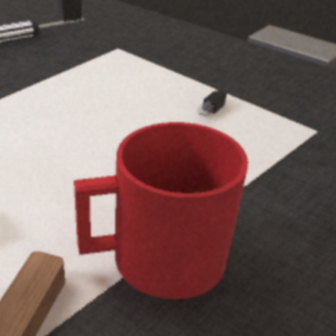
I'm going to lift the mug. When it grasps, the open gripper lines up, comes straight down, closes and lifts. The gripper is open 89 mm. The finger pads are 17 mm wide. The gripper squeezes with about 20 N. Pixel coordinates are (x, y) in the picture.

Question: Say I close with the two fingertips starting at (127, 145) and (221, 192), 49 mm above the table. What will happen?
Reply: A finger hits the mug on the way in.
